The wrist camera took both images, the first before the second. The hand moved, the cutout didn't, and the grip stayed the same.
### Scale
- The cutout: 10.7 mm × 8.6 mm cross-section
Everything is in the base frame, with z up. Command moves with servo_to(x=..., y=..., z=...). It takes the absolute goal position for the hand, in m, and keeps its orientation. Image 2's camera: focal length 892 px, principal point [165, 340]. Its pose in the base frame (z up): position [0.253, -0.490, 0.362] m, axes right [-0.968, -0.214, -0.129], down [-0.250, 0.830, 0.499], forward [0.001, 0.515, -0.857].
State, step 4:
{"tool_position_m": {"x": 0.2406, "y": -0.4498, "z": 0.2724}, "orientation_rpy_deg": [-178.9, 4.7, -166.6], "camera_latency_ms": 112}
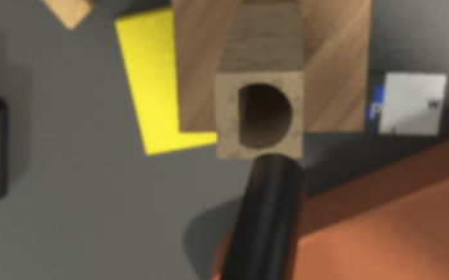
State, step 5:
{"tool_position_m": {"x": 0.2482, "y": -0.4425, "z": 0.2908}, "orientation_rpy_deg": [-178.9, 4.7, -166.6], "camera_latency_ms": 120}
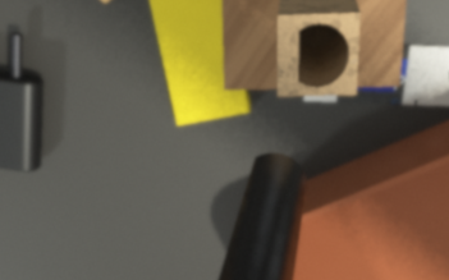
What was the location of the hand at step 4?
{"x": 0.2406, "y": -0.4498, "z": 0.2724}
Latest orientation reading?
[-178.9, 4.7, -166.6]
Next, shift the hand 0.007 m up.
servo_to(x=0.2482, y=-0.4425, z=0.2978)
